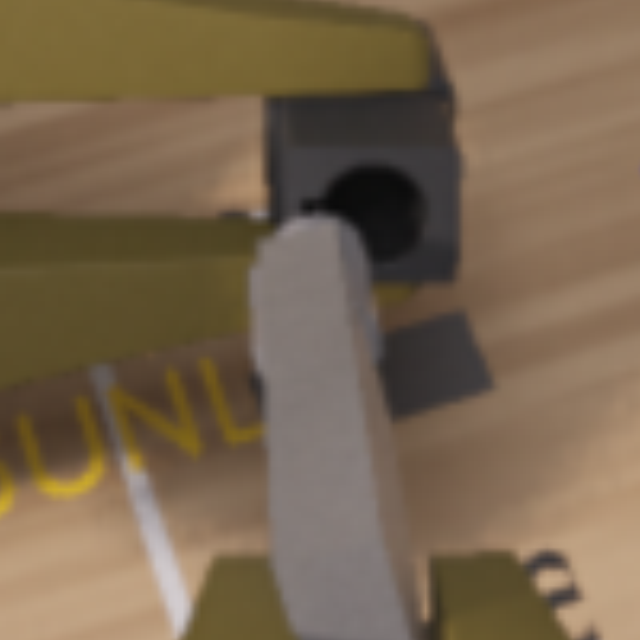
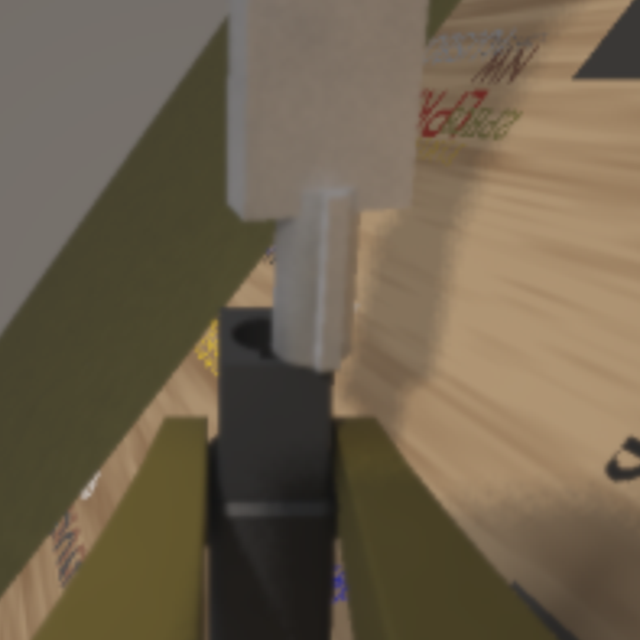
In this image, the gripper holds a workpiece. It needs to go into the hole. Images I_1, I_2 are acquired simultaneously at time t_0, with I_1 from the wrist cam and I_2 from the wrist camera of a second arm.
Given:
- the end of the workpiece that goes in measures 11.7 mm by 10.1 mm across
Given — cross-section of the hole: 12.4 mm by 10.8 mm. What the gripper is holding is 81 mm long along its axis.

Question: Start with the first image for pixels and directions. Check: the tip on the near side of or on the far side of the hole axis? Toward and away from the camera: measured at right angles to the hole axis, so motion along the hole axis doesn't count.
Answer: far side

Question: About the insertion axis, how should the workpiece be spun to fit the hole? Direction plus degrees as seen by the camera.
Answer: CW 15.2°
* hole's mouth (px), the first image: (372, 217)
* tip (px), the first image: (316, 261)
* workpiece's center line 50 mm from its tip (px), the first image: (342, 479)
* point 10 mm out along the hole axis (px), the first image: (379, 250)
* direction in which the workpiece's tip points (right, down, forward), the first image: [-0.04, -0.43, 0.90]
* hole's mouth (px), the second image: (273, 333)
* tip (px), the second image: (311, 349)
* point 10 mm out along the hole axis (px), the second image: (275, 262)
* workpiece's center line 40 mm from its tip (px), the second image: (326, 22)
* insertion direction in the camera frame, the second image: [0.00, 0.90, 0.43]
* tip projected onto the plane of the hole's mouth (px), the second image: (311, 352)
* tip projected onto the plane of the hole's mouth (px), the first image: (316, 260)
